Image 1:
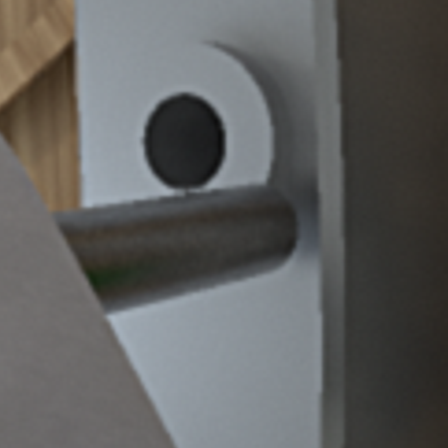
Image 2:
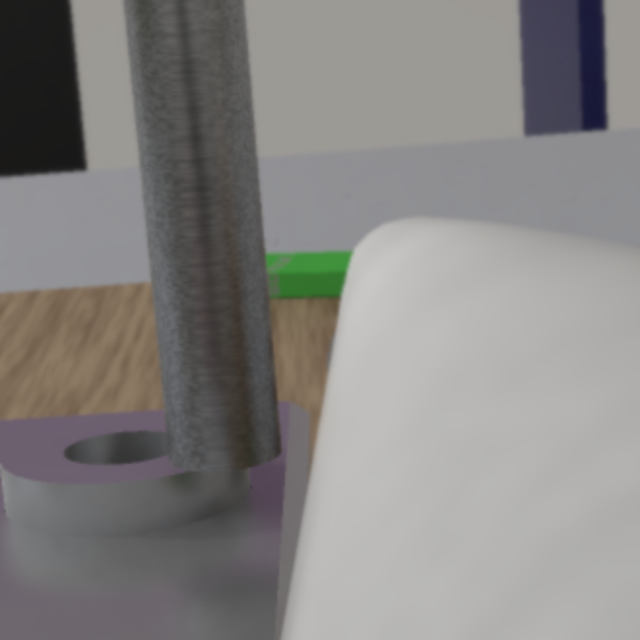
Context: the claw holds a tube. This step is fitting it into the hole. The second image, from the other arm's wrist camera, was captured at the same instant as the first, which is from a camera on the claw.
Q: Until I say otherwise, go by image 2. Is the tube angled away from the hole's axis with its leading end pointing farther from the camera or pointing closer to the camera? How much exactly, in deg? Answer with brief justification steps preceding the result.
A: Leading end at (225, 454)
30 mm back along its center line: (194, 119)
If it were straight, that would be at (197, 118)
The difference has a component of 0.6 px closer to the camera
At about 1.25 px/mm, that's 0.6 / 1.25 = 0.5 mm
Its tail end leans asin(0.5 / 30) = 1° that way, so its leading end points farther from the camera
So: Farther, 1 degree

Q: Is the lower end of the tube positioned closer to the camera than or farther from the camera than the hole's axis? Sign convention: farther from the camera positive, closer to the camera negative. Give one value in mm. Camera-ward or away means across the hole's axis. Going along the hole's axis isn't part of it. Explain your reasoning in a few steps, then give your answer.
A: Image 2: leading end at (225, 454), hole at (123, 447)
Image 1: leading end at (257, 228), hole at (184, 142)
Let g be the gap along the axis, d the offset away from image 2's camera, and s the offset to the right in image 2
s ≈ 9.3 mm
In image 2 it looks -1.5 mm out along the axis: 0.96 g + 0.26 d - 0.01 s = -1.5
In image 1 it looks 10.0 mm across the axis (down is positive): -1.0 d - 0.08 s = 10.0
Solving: g = 1.4 mm, d = -10.7 mm
So: -10.7

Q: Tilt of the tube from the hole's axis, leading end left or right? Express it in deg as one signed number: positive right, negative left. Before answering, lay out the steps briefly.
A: Leading end at (225, 454)
30 mm back along its center line: (194, 119)
If it were straight, that would be at (197, 118)
The difference has a component of 2.8 px left
At about 11.69 px/mm, that's 2.8 / 11.69 = 0.2 mm
Its tail end leans asin(0.2 / 30) = 0° that way
So: 0

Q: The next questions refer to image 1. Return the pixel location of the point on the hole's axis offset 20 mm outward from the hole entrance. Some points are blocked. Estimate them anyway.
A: (82, 147)

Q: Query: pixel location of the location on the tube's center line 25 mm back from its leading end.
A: (130, 254)

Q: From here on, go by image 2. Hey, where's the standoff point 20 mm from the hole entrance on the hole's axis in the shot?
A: (103, 239)

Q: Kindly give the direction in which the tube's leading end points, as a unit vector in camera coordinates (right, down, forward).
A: [0.08, 0.96, 0.27]

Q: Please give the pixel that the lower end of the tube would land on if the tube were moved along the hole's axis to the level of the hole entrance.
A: (226, 469)

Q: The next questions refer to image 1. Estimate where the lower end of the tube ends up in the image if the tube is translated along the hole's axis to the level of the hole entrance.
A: (264, 227)
